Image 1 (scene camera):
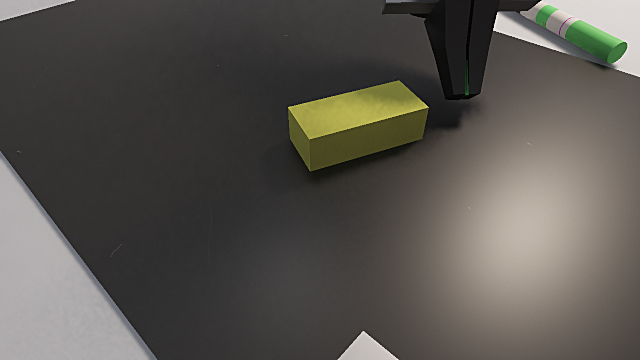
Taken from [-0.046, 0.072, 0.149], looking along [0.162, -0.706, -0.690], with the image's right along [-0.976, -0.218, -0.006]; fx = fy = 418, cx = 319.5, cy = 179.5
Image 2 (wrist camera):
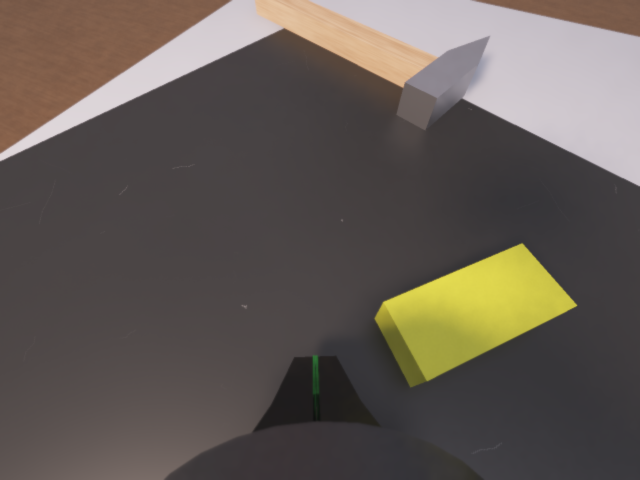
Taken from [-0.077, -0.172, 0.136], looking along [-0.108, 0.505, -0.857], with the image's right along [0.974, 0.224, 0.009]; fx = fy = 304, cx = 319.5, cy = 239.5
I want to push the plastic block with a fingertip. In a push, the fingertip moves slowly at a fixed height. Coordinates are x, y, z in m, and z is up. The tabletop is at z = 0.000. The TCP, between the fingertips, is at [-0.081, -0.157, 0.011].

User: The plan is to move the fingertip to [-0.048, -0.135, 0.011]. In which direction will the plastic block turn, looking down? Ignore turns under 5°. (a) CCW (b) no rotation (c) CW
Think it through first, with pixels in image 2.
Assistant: The push goes from [315, 373] to [407, 335].
In image 2, it goes mostly right.
The center of mass is at [468, 312].
The push's line passes through the center of mass.
Pushing right, through the center of mass, slides it with almost no turn.
Answer: b

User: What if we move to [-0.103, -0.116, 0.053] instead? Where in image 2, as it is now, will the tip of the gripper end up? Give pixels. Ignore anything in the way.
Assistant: [280, 211]

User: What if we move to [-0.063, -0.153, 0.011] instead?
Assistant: [363, 374]

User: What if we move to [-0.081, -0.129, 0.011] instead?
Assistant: [330, 304]
